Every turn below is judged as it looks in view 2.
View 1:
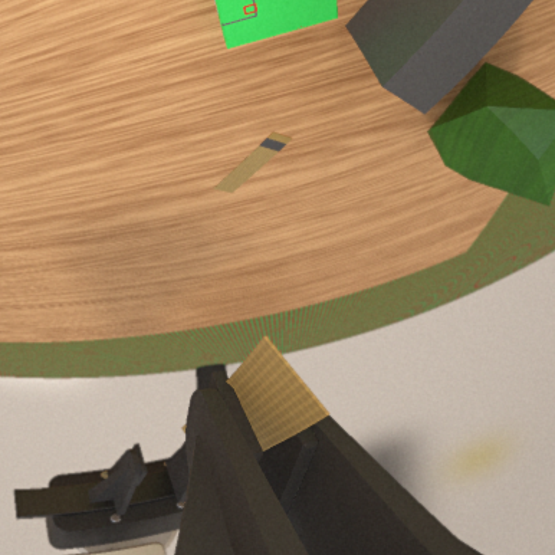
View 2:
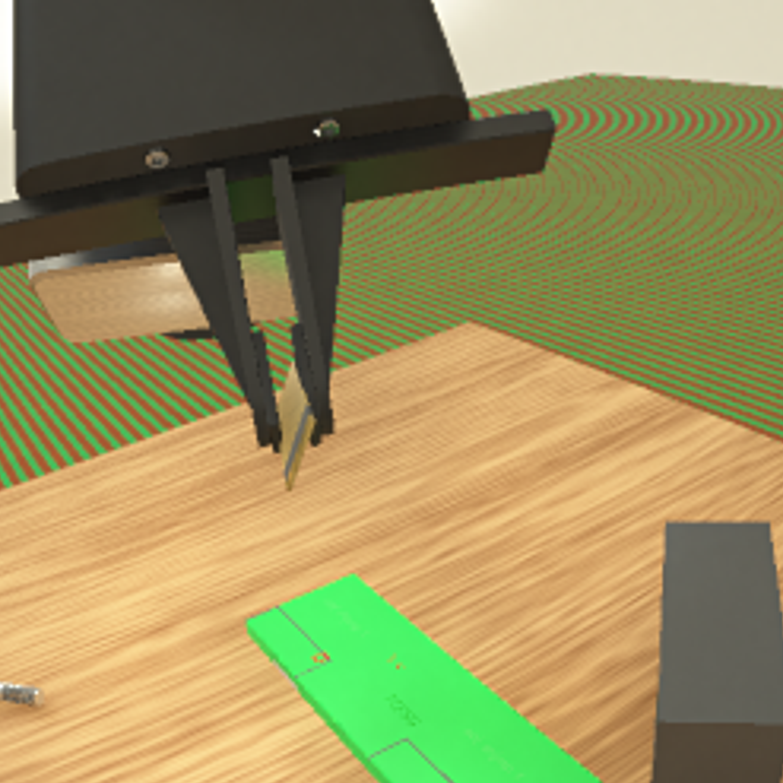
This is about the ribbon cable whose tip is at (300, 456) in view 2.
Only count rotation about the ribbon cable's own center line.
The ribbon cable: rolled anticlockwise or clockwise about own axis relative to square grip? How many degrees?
28 degrees clockwise
